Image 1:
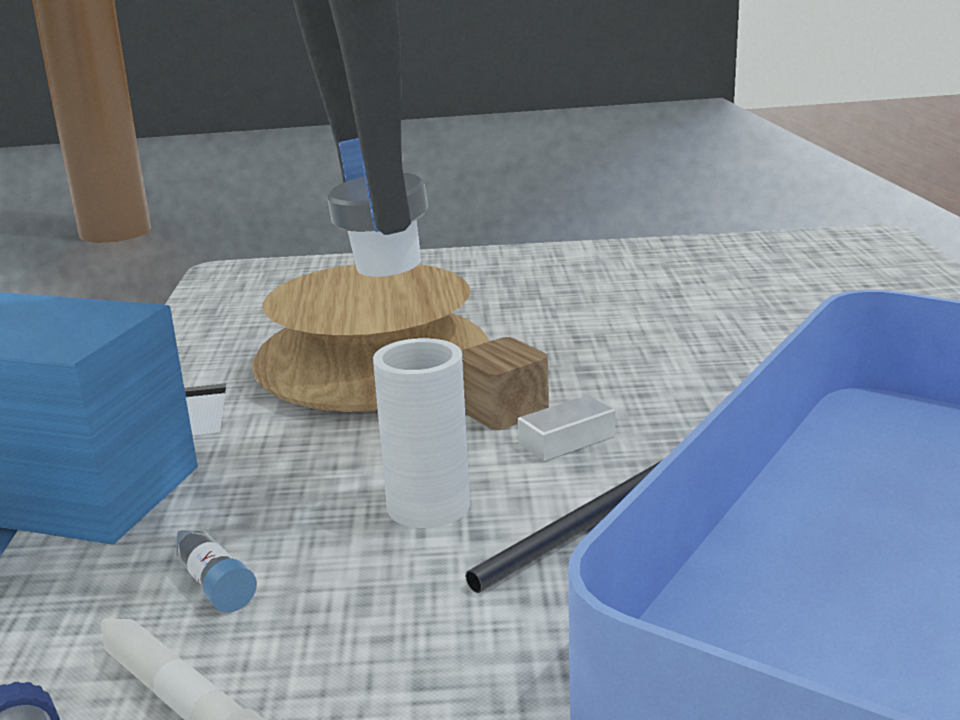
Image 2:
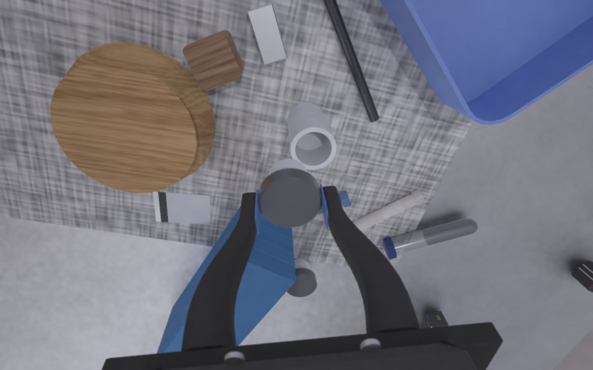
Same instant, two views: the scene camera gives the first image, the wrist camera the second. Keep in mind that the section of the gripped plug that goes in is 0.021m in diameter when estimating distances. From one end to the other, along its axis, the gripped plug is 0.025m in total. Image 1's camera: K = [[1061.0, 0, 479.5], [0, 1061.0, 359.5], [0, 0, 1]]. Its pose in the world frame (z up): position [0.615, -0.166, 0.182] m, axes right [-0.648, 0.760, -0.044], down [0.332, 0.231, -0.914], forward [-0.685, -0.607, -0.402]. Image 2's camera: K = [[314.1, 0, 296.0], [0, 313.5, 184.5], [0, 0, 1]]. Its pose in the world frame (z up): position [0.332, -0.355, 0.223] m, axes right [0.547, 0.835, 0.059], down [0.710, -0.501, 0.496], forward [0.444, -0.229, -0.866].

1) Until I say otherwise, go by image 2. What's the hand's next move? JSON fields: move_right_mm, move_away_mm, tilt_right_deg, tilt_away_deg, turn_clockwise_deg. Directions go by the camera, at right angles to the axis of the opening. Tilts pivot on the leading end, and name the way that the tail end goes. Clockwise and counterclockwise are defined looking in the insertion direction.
{"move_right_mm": 16.3, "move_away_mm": -1.0, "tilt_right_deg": 0, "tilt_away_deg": -5, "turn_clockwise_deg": 0}
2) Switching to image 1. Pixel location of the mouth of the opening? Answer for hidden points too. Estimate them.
(417, 355)
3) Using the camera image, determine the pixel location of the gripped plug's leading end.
(389, 264)
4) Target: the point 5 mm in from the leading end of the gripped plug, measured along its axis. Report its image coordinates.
(386, 249)
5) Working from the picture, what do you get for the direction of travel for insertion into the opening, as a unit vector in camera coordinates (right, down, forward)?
[0.04, 0.91, 0.40]
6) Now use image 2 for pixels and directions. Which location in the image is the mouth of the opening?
(313, 149)
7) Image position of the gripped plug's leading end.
(288, 175)
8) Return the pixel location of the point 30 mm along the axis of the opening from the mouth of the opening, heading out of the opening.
(319, 172)
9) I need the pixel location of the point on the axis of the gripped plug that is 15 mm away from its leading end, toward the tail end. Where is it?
(289, 192)
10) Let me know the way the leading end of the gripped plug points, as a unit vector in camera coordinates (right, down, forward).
[-0.07, -0.57, 0.82]
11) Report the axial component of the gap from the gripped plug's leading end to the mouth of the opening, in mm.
24.9
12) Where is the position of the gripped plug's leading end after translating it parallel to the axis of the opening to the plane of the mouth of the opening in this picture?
(286, 155)
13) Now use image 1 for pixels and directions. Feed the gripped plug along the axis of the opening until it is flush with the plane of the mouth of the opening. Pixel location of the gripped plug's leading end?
(395, 338)
